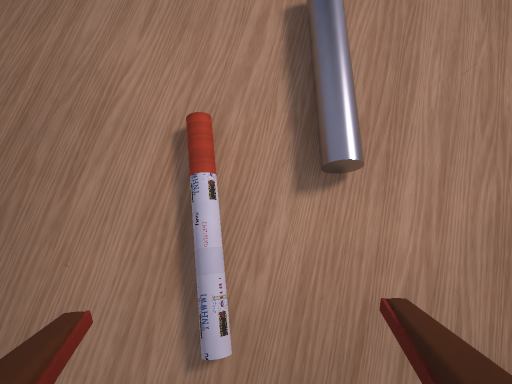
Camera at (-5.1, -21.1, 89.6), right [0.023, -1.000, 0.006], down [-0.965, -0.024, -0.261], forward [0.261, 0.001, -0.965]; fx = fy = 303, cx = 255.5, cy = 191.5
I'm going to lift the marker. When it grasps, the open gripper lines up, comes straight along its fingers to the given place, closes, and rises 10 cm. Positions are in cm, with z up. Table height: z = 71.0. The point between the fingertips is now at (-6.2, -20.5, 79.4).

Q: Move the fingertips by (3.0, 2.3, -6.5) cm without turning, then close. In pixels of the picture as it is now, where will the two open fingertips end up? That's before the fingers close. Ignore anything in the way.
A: (120, 240) and (286, 234)

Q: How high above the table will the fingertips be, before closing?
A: 2.0 cm

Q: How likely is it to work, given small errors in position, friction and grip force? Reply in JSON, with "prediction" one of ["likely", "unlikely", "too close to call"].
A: {"prediction": "unlikely"}
